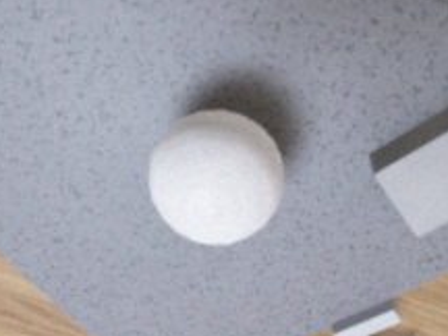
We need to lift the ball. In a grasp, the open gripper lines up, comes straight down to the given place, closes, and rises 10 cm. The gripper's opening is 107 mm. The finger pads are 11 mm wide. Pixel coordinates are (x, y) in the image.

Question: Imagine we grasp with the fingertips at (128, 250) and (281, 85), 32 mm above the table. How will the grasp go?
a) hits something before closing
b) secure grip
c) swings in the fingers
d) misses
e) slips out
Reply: b
